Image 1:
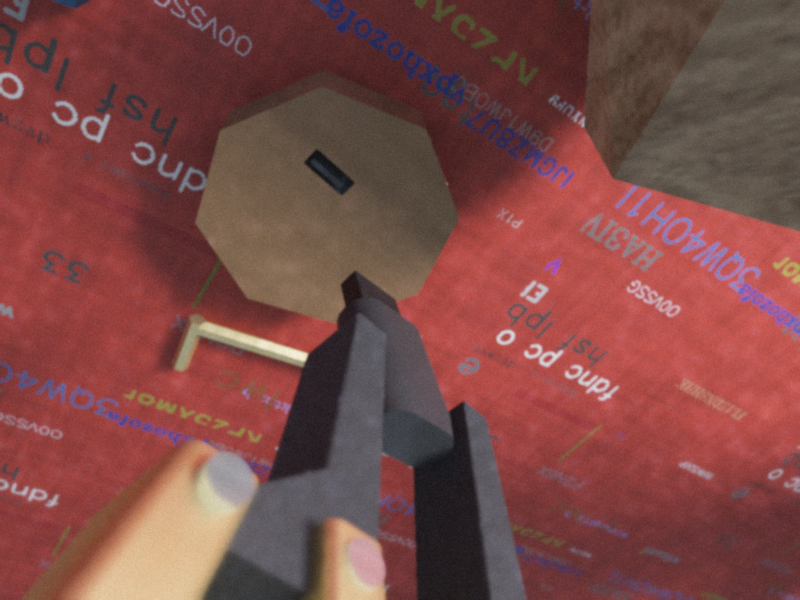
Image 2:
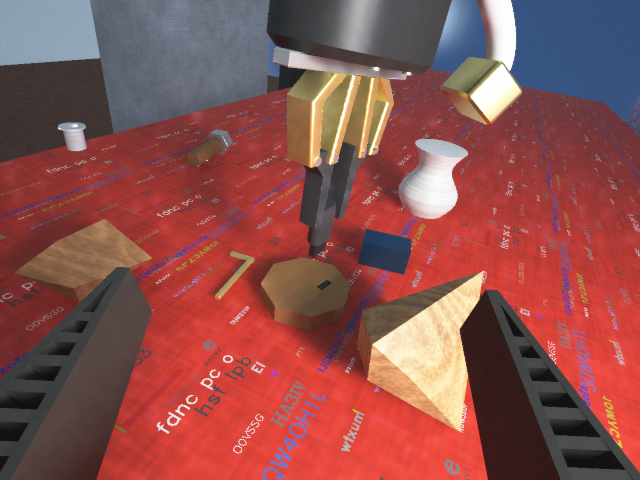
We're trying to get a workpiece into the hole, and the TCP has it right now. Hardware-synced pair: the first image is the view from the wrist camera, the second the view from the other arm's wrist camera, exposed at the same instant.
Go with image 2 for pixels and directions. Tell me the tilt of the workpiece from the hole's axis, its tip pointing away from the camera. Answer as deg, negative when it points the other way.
+7

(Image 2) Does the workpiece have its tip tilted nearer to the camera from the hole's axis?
no

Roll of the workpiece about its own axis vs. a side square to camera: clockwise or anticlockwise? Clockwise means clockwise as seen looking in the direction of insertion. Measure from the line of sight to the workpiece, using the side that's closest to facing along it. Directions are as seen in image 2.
clockwise

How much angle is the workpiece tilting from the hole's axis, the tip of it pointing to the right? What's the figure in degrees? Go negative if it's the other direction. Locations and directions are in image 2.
-2

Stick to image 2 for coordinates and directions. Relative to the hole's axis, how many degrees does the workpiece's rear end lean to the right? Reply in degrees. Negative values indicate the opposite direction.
+2

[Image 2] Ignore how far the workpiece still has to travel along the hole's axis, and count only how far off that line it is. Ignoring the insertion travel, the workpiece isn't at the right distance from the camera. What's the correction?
Move it farther from the camera.

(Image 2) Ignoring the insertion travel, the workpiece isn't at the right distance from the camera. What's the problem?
It's too close to the camera.
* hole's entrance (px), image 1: (329, 172)
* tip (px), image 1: (368, 292)
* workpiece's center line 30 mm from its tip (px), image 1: (398, 396)
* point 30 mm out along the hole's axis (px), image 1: (326, 235)
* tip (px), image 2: (316, 252)
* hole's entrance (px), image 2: (324, 284)
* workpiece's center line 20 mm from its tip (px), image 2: (320, 228)
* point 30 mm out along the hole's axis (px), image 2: (329, 251)
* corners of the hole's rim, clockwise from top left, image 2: (316, 287), (326, 279), (332, 282), (321, 290)
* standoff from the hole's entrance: 35 mm
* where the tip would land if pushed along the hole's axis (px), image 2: (311, 292)
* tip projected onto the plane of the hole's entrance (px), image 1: (364, 212)
